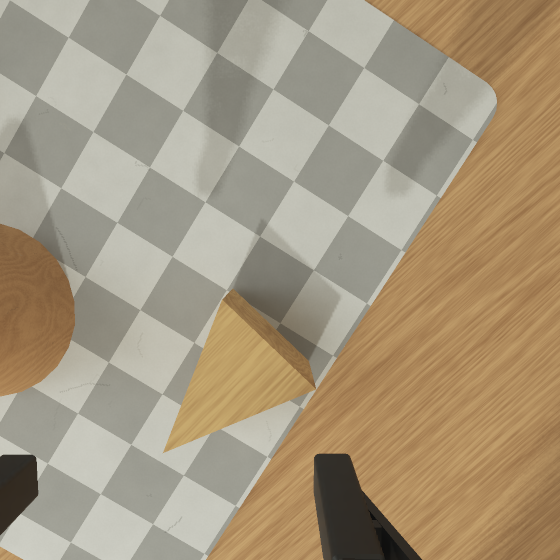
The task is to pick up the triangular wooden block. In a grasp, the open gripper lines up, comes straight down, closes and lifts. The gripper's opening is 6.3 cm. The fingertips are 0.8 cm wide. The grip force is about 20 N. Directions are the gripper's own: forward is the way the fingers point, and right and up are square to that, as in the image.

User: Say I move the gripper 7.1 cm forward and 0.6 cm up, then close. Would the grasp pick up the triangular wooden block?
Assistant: No

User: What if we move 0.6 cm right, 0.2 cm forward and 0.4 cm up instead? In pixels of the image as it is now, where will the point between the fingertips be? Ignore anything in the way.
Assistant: (204, 455)

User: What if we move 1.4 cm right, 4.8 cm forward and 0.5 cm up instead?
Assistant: (249, 383)

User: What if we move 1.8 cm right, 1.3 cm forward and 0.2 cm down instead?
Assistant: (256, 455)

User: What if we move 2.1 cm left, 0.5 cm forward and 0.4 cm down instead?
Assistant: (95, 481)
